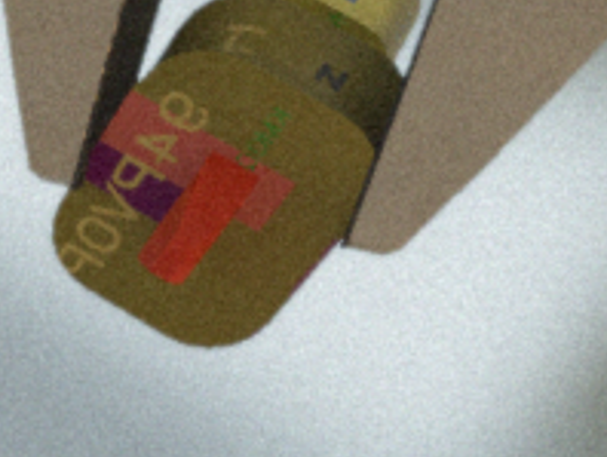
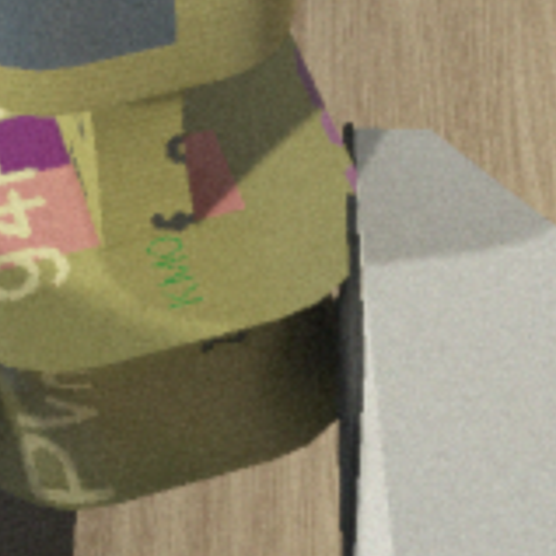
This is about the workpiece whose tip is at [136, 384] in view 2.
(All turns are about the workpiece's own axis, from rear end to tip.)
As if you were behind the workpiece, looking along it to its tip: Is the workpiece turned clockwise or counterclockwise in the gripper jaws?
counterclockwise
